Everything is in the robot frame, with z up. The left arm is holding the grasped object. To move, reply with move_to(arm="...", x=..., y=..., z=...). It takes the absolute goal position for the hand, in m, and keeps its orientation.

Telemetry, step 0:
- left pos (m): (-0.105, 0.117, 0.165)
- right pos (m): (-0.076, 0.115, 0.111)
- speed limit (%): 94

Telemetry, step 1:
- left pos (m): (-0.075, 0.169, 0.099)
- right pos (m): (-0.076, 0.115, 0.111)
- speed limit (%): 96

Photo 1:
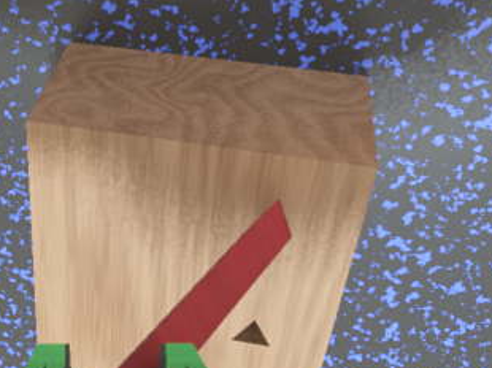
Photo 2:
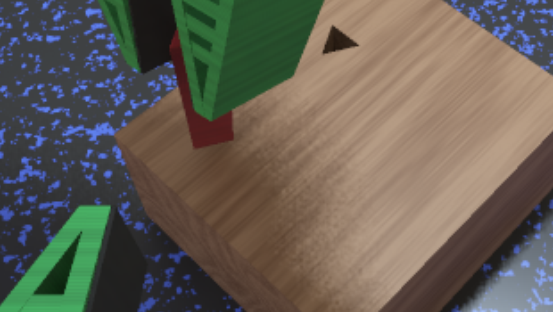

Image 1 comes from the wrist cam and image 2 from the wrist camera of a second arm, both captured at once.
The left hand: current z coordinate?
0.099 m
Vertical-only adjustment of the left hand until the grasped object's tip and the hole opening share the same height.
move_to(arm="left", x=-0.075, y=0.169, z=0.096)
